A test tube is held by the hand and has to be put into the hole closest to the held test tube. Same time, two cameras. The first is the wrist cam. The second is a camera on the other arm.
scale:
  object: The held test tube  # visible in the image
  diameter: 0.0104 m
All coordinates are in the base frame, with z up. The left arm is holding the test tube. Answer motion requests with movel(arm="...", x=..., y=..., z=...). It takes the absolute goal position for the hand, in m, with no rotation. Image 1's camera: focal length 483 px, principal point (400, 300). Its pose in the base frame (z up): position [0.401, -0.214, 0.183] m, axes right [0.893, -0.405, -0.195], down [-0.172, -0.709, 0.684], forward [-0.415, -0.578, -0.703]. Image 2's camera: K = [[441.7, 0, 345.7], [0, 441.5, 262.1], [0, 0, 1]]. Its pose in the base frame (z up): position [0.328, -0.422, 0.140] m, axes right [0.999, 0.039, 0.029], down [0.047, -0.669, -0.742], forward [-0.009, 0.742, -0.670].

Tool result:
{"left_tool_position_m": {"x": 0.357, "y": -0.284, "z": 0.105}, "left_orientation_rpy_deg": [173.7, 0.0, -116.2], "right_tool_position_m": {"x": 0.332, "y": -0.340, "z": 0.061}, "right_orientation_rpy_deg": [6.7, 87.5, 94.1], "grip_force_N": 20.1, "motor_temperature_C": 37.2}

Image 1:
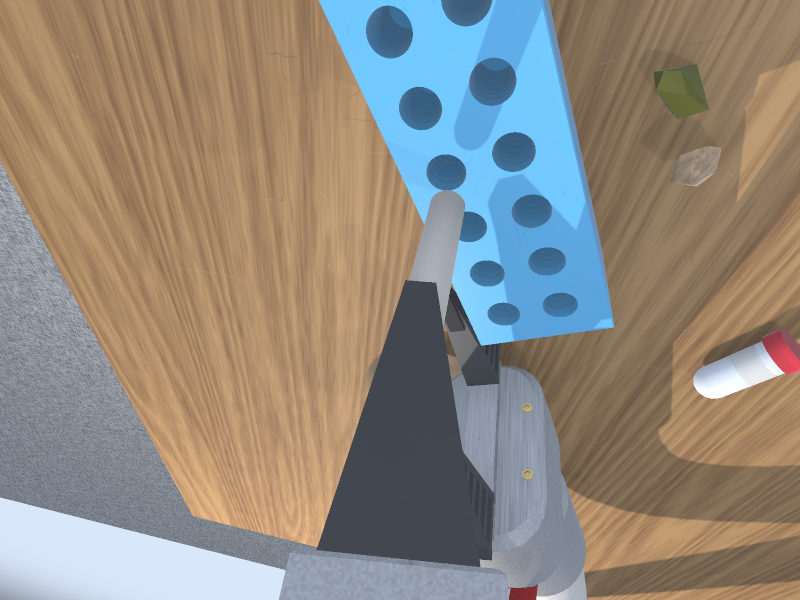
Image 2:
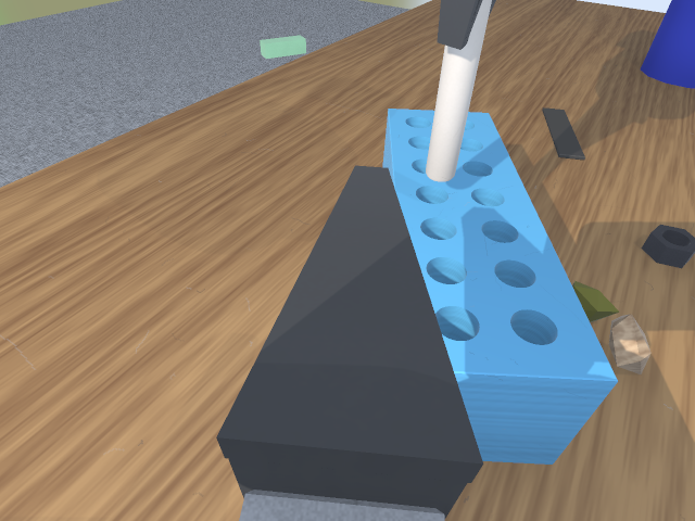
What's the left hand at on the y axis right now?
-0.284
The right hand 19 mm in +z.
movel(arm="right", x=0.332, y=-0.340, z=0.080)
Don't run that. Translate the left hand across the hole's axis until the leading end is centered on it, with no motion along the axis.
movel(arm="left", x=0.356, y=-0.280, z=0.105)
